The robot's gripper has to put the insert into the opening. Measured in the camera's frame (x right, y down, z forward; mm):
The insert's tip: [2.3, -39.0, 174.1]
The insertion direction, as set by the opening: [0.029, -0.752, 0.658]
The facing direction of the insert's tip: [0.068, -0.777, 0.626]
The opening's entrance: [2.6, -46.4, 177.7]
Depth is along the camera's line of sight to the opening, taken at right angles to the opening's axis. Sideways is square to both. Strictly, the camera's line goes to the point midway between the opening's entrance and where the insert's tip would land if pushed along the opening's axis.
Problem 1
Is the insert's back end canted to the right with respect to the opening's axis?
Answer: No
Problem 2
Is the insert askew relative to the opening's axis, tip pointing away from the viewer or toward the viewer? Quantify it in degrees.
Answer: 2° toward
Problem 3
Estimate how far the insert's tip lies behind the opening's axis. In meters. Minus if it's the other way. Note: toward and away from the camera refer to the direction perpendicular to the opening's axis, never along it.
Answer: 0.002
